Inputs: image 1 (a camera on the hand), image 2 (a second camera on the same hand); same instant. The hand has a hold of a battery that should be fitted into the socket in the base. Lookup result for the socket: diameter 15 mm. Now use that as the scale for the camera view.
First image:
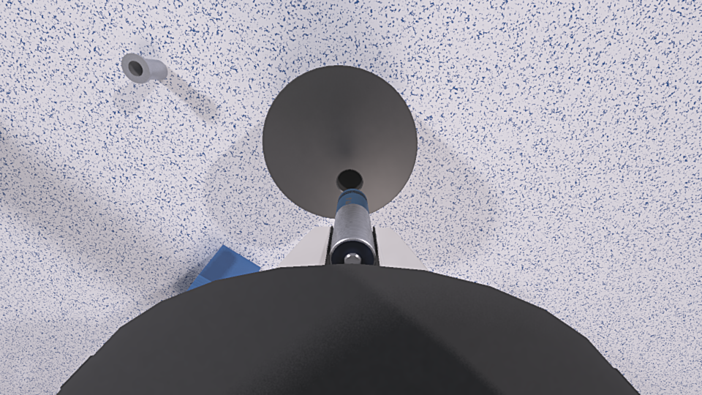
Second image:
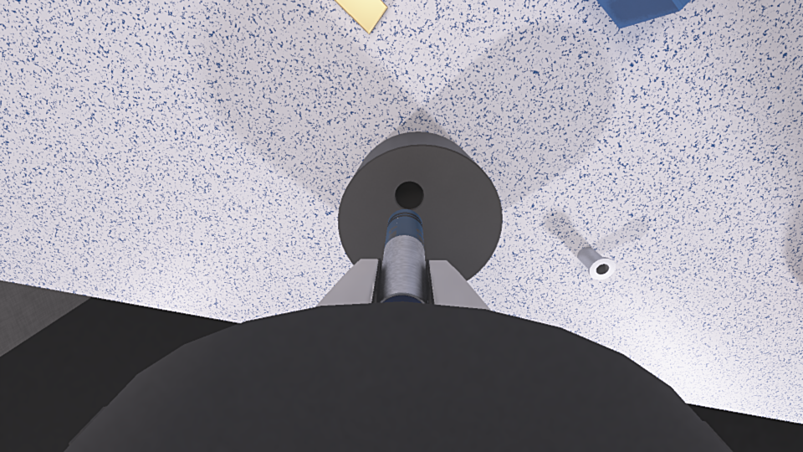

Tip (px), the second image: [405, 224]
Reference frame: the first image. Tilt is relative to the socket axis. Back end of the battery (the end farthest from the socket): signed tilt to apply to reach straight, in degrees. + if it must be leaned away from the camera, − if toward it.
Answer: 5°
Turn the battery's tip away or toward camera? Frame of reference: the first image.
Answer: toward
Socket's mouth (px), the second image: [409, 195]
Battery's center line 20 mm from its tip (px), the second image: [404, 251]
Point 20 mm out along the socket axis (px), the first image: [348, 195]
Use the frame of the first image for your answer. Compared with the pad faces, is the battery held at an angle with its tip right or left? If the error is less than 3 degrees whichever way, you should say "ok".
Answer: ok
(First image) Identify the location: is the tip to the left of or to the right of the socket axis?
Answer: Right
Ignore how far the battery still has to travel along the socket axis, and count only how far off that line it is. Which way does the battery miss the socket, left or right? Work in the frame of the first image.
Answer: right
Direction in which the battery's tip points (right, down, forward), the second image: [0.03, -0.48, 0.87]
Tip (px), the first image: [352, 202]
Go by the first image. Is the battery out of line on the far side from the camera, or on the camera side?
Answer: On the camera side, 1.7 mm.
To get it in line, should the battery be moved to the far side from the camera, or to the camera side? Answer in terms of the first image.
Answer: To the far side from the camera, 1.7 mm.
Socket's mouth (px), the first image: [349, 182]
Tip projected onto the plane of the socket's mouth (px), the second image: [405, 198]
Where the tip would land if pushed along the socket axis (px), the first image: [353, 179]
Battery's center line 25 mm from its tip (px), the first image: [352, 224]
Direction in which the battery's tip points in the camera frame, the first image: [0.01, -0.32, 0.95]
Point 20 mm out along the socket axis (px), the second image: [409, 209]
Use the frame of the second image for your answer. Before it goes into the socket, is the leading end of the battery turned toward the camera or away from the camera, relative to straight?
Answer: toward
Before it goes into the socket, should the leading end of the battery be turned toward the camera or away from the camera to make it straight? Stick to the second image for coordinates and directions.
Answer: away
